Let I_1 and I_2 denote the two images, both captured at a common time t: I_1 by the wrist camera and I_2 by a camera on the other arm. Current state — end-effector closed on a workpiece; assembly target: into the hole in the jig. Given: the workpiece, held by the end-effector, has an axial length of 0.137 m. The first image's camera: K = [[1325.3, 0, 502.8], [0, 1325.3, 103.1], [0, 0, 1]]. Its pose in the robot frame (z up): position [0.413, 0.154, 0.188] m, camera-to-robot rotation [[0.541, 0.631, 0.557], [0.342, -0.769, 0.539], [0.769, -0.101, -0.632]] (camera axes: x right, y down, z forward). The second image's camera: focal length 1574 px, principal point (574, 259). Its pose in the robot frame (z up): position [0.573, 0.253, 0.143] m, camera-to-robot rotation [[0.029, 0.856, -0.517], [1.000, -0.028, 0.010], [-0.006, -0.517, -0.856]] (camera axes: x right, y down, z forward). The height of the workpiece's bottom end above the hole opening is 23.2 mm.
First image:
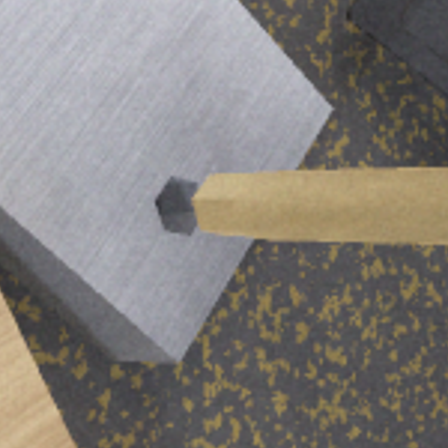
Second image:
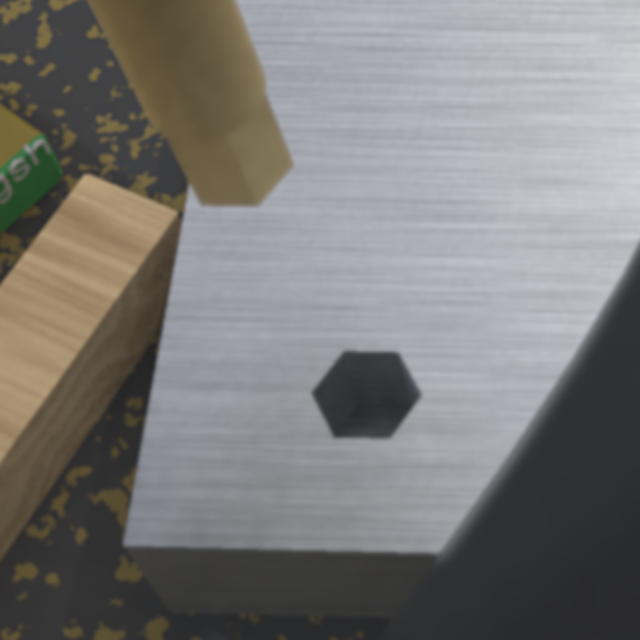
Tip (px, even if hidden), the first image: (216, 205)
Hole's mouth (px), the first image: (180, 206)
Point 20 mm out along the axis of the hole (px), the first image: (264, 198)
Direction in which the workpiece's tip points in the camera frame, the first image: [-0.75, 0.05, 0.66]
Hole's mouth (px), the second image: (366, 394)
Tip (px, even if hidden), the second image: (239, 168)
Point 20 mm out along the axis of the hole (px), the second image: (336, 280)
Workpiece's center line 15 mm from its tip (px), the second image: (186, 49)
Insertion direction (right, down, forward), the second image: [0.01, 0.52, 0.86]
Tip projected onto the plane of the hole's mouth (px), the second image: (287, 312)
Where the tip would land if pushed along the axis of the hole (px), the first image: (117, 213)
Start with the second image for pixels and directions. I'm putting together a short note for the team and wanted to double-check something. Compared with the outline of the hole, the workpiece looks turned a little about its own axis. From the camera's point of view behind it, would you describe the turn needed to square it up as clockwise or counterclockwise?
Counterclockwise
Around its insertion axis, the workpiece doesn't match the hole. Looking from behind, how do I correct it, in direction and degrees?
Counter-clockwise by 2°
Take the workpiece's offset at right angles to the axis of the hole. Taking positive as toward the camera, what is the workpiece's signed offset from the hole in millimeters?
-10 mm
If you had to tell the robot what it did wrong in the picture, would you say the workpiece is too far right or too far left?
I'd say it's too far left.
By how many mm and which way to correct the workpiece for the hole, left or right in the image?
5 mm right
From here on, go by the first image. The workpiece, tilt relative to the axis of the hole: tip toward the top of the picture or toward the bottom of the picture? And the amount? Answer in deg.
Up, 3°
